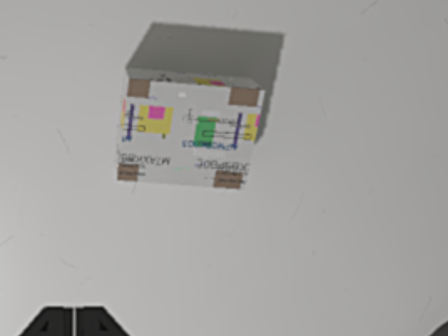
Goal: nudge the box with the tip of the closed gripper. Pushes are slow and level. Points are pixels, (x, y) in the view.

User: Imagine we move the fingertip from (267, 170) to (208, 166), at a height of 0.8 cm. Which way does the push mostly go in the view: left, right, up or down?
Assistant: left

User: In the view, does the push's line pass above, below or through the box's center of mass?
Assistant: Below it

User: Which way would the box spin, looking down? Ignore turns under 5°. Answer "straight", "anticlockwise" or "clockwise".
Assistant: clockwise
